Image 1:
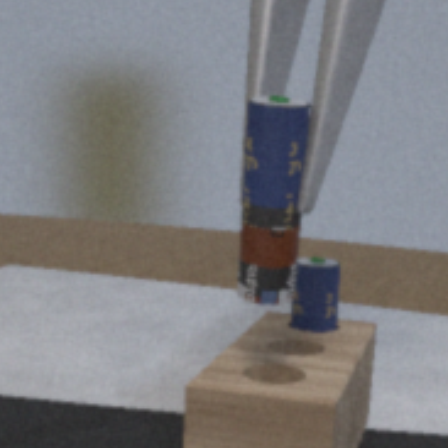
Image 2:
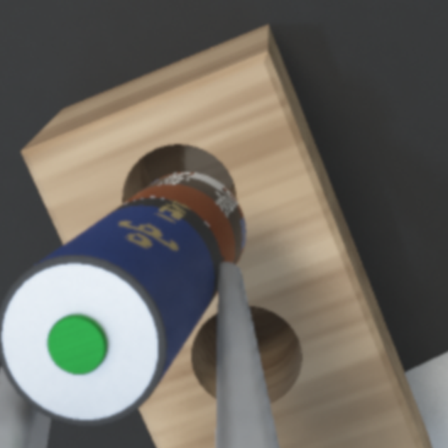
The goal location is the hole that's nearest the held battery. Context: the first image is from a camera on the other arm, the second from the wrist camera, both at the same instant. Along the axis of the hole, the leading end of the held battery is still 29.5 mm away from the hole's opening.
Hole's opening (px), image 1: (274, 373)
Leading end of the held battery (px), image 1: (265, 295)
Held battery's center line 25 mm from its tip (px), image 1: (270, 228)
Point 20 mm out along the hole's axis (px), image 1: (277, 321)
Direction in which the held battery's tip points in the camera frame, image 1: [-0.04, 0.91, 0.42]
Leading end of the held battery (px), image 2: (188, 230)
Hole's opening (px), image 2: (179, 200)
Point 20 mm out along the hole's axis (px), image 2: (170, 228)
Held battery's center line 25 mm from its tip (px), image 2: (158, 260)
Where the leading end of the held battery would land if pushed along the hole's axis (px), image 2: (198, 188)
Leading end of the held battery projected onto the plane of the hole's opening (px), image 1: (262, 372)

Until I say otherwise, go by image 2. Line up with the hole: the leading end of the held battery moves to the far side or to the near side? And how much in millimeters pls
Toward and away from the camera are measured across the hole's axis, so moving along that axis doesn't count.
3.4 mm to the far side

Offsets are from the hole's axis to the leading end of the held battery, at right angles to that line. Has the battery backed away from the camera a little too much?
No

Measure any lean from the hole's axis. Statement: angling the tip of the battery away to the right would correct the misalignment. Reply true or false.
false

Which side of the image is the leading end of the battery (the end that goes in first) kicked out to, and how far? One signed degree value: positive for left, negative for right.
-8°

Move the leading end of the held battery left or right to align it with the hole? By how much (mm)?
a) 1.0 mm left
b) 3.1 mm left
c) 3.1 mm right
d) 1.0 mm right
b

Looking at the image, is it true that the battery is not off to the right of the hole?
No

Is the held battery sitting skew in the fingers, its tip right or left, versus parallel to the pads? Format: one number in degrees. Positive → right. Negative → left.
+9

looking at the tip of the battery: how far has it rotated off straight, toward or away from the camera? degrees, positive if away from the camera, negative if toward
+4°

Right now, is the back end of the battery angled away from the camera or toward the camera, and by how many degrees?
Toward the camera, 4 degrees

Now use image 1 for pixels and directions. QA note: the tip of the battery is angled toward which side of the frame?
Left

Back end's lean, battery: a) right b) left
a
